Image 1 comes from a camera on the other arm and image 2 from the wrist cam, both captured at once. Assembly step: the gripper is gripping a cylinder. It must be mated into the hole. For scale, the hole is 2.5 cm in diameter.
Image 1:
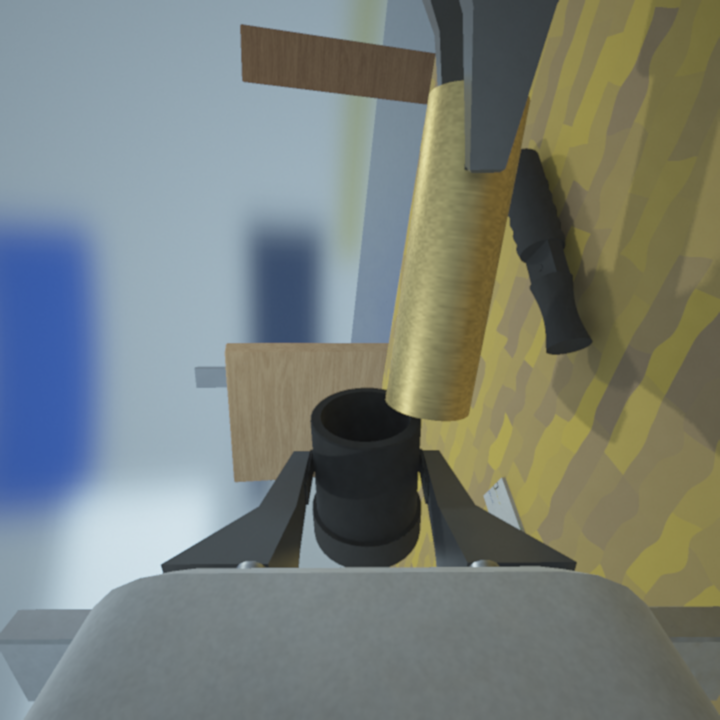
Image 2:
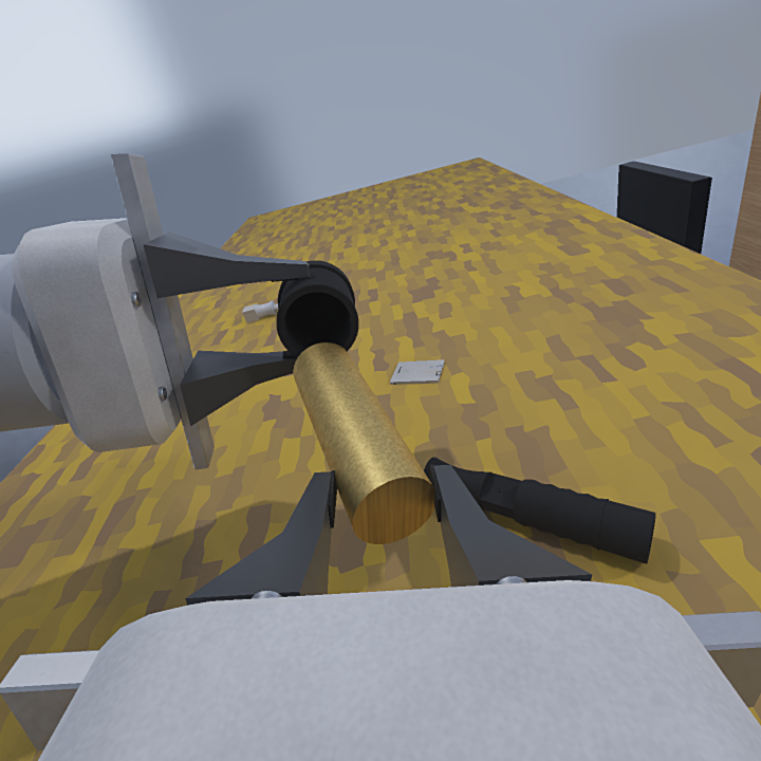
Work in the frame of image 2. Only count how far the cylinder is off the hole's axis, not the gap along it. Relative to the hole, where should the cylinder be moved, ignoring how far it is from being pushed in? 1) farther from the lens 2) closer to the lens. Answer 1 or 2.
2
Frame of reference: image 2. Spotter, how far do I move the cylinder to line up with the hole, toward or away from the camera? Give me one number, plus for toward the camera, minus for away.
+17 mm
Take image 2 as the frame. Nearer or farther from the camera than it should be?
farther
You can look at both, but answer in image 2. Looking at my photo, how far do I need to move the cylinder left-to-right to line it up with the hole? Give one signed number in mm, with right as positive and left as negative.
-1 mm
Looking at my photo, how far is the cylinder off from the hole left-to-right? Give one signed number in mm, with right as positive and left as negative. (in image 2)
+1 mm
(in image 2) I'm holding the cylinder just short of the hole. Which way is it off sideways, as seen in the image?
Right.
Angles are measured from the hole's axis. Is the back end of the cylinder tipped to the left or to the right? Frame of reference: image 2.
right
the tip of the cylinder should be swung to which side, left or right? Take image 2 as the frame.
right
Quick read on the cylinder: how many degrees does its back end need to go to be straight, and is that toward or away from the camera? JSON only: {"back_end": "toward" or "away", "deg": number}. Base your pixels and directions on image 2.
{"back_end": "toward", "deg": 7}
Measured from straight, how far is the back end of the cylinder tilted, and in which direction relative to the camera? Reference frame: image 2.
7°, away from the camera
